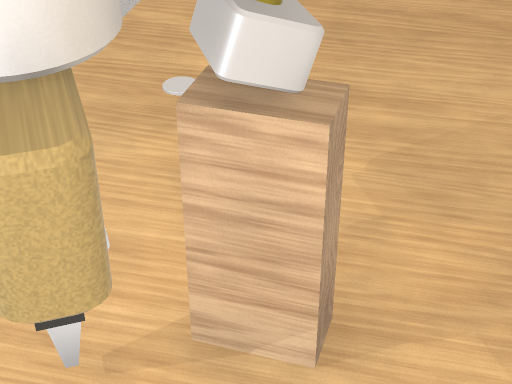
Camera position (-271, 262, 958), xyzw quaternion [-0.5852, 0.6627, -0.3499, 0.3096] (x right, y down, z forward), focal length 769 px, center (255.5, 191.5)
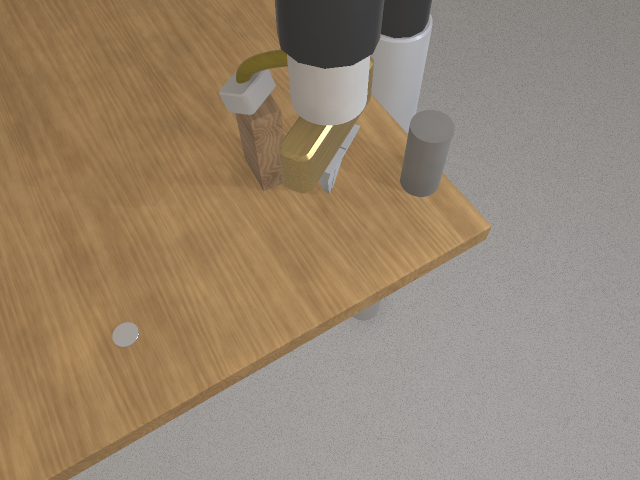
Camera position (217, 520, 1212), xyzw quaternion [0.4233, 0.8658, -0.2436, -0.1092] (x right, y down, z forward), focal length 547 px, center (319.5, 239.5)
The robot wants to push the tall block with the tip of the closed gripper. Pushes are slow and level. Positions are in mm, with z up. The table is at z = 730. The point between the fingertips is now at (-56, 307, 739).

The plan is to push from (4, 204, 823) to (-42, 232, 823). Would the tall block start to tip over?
Yes
